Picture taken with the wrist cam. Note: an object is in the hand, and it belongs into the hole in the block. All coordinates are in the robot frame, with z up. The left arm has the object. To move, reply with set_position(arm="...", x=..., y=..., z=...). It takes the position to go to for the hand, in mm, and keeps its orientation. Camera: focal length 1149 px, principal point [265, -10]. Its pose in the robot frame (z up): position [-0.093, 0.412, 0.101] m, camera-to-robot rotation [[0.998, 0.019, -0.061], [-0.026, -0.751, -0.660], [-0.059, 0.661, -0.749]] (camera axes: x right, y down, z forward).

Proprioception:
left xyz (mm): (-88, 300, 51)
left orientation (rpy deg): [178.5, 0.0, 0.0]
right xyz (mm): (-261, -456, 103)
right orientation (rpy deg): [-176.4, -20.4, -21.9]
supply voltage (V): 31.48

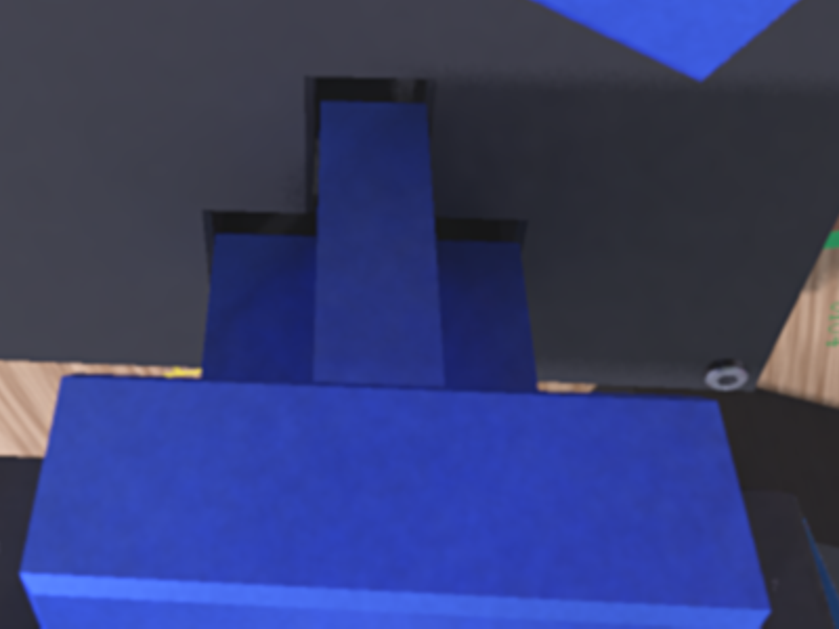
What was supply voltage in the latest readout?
31.48 V

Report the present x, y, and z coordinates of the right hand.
(-261, -456, 103)

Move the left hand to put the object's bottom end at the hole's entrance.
set_position(arm="left", x=-88, y=300, z=49)

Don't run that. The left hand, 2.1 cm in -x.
set_position(arm="left", x=-109, y=300, z=51)
